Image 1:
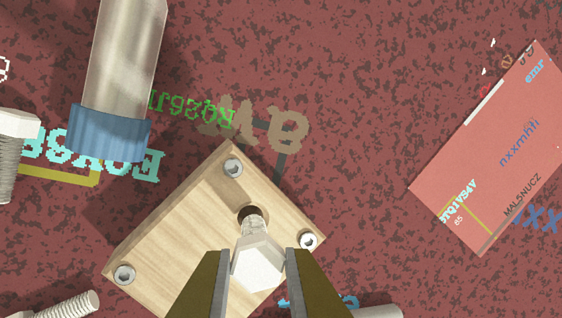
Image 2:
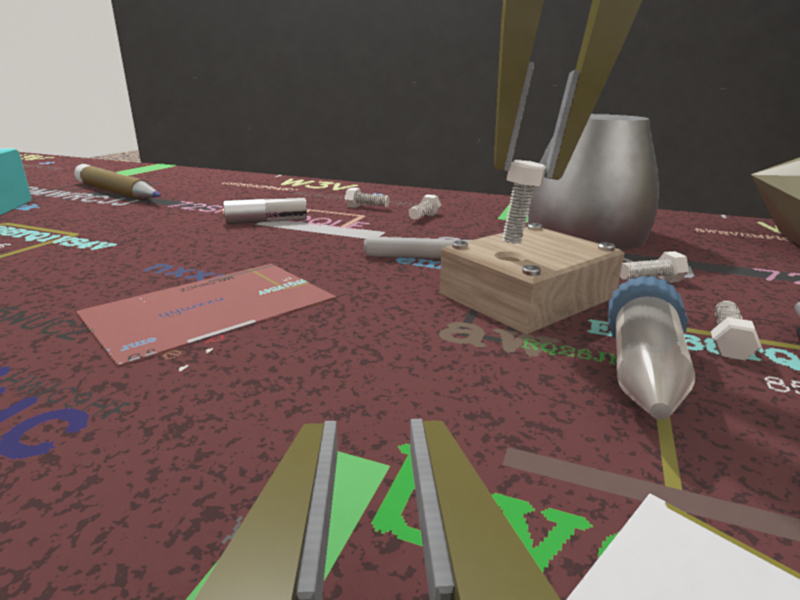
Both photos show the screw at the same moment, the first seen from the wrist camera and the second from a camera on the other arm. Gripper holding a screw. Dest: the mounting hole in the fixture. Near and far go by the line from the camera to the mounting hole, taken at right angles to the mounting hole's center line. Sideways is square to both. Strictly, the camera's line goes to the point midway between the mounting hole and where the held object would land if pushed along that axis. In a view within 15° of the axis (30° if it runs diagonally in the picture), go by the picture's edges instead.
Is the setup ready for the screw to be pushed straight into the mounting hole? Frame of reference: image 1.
Not yet. Swing the screw's back end 6° to the right, pivoting on its leading end. Then push it straight in.
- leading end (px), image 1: (253, 225)
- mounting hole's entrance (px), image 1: (251, 219)
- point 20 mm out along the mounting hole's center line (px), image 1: (260, 241)
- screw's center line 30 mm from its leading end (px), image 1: (258, 267)
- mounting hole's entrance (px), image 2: (510, 256)
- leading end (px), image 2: (511, 241)
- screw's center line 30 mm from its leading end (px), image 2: (528, 164)
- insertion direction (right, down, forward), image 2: [-0.01, 0.92, 0.40]
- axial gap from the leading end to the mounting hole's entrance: 6.3 mm
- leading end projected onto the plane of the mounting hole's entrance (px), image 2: (510, 256)
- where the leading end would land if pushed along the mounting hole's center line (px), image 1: (250, 219)
